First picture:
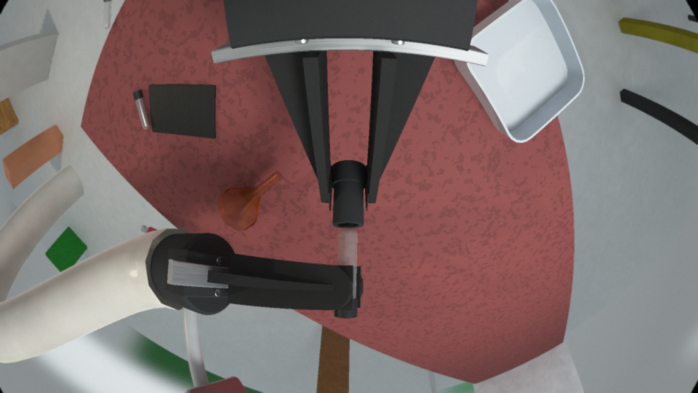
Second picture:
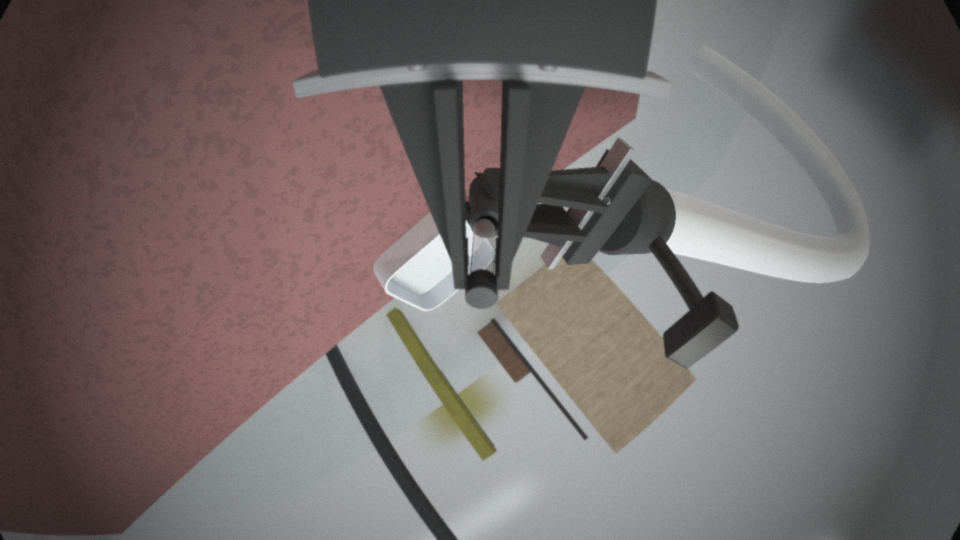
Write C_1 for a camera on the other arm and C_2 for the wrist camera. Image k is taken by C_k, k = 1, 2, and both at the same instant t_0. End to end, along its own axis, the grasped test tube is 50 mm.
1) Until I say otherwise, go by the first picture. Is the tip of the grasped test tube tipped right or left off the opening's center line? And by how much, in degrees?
Right, 1 degree
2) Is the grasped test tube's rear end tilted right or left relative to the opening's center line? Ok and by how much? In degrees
Left, 1 degree
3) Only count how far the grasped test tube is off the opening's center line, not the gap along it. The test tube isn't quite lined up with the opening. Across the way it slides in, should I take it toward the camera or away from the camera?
toward
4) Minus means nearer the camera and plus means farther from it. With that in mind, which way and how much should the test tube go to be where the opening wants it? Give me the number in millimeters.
-2 mm
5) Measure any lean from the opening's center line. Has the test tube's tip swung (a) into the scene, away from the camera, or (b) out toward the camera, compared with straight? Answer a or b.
b
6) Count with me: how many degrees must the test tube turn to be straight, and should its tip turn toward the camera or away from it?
2 degrees, away from the camera.
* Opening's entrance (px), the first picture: [348, 225]
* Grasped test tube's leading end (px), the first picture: [348, 226]
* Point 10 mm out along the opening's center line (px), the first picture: [348, 243]
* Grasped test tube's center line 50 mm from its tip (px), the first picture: [345, 315]
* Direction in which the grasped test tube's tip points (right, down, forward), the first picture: [0.03, -0.96, 0.27]
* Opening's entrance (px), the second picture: [487, 224]
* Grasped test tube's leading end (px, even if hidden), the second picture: [484, 224]
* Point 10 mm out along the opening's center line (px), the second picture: [487, 237]
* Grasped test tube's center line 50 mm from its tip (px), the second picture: [481, 298]
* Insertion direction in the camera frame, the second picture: [0.01, -0.71, 0.70]
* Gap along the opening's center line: 0 mm
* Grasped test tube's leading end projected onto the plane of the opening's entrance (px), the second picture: [484, 223]
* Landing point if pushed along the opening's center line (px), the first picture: [348, 225]
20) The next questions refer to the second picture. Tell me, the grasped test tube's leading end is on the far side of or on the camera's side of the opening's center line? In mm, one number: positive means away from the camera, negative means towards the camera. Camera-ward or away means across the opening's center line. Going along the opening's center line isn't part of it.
-1
